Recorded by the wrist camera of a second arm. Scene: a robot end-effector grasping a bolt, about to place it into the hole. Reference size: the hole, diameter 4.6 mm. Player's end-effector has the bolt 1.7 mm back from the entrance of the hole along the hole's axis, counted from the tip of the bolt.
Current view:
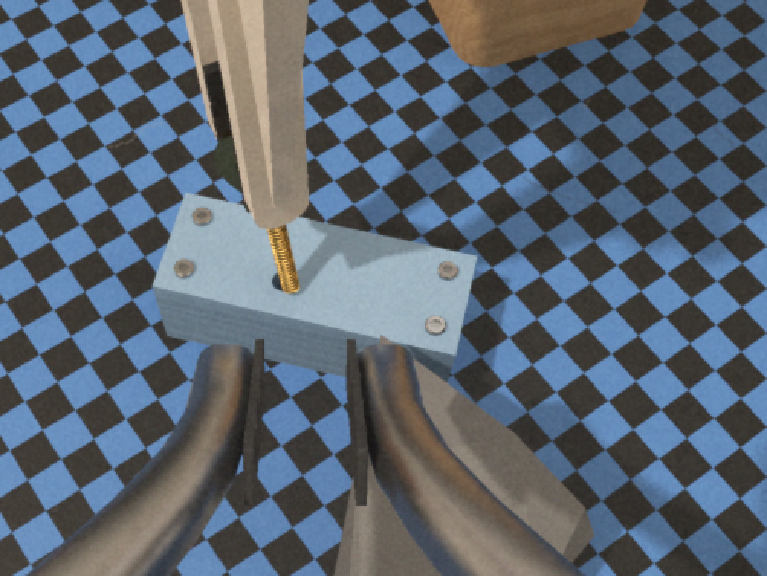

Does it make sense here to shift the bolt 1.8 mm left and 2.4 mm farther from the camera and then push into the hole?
Not yet. Tilt the bolt's back end 7° right and 9° closer to the camera, pivoting on its leading end. Then make that move, and guide it straight in.
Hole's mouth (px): [282, 281]
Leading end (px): [291, 287]
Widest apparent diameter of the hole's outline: 21 px
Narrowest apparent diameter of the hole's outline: 19 px
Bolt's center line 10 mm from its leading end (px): [284, 258]
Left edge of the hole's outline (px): [271, 281]
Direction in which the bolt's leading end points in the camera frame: [0.13, 0.53, 0.84]
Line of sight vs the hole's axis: 28°
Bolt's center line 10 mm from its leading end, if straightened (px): [290, 264]
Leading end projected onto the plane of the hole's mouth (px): [291, 290]
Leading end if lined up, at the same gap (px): [282, 277]
